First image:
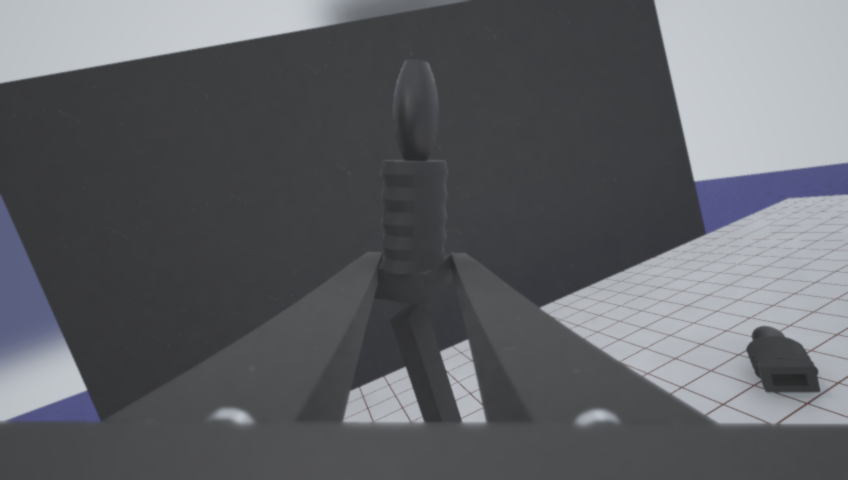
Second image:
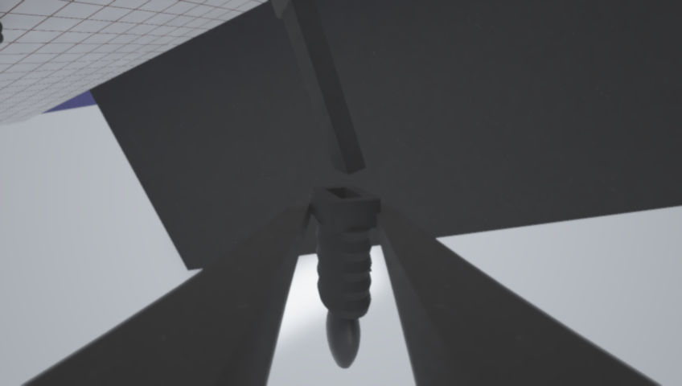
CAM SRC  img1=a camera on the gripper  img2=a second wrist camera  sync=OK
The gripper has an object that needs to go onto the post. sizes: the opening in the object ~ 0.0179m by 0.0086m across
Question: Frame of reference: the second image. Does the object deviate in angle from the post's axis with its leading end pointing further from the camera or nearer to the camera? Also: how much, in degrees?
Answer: 4° further
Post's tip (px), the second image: [349, 168]
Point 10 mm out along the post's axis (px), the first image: [399, 284]
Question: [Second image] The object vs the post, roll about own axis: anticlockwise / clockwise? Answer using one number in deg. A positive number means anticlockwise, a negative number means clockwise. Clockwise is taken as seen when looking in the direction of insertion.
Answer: -2
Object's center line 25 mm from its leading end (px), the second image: [342, 252]
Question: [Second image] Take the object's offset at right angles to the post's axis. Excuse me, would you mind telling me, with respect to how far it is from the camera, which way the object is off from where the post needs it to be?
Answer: Too near the camera
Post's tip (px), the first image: [407, 309]
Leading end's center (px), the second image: [343, 192]
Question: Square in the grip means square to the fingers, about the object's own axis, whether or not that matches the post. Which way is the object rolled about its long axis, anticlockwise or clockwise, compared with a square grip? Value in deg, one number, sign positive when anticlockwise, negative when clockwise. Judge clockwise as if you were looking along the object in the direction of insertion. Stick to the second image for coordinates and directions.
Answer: -21
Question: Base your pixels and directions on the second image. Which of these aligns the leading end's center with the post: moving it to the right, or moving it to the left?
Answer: Right
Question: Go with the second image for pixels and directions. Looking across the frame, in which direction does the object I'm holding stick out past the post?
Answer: To the left.
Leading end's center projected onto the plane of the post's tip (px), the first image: [420, 308]
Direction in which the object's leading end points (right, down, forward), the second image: [0.00, -0.97, -0.23]
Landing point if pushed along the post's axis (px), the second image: [337, 174]
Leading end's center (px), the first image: [414, 289]
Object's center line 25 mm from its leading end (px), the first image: [415, 220]
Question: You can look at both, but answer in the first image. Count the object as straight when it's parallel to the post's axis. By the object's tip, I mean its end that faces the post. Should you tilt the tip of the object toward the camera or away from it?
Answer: toward
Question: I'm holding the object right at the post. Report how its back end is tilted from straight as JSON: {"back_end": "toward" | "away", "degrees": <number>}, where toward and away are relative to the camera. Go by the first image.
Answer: {"back_end": "toward", "degrees": 7}
